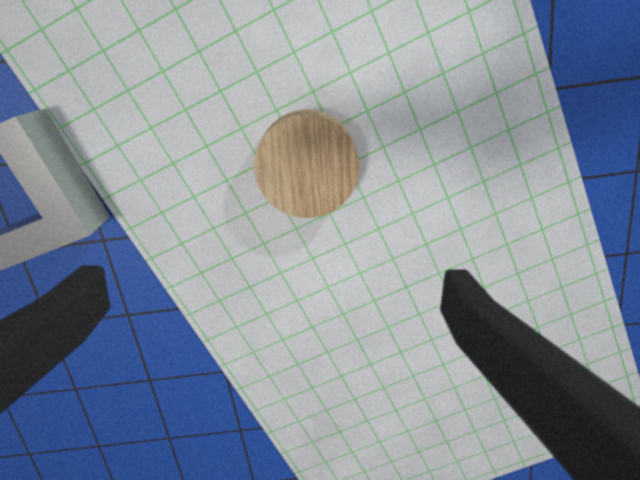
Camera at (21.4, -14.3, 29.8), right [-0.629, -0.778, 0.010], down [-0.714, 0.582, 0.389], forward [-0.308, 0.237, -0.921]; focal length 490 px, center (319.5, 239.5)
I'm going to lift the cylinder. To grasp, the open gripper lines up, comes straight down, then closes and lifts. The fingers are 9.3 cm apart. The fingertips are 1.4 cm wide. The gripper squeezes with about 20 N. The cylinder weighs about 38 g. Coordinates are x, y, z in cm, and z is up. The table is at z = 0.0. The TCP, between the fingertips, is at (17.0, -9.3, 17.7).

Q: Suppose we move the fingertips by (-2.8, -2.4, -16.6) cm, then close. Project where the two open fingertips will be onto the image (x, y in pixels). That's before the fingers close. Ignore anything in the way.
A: (280, 164) and (435, 166)

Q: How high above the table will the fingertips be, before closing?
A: 1.1 cm

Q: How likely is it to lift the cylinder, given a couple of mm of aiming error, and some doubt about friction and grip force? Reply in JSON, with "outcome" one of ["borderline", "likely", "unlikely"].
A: {"outcome": "unlikely"}

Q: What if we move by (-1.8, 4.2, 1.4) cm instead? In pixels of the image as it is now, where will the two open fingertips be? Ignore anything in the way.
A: (36, 440) and (365, 442)

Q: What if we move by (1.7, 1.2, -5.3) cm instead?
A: (107, 207) and (356, 210)

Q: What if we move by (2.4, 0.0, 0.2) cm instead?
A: (33, 229) and (393, 233)

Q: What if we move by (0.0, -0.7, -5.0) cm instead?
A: (174, 212) and (426, 215)

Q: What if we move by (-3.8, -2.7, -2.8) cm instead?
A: (279, 280) and (549, 282)

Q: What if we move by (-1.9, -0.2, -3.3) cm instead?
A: (188, 276) and (452, 279)

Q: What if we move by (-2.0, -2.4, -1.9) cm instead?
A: (231, 261) and (524, 264)

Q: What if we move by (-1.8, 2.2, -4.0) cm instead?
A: (146, 302) and (394, 304)
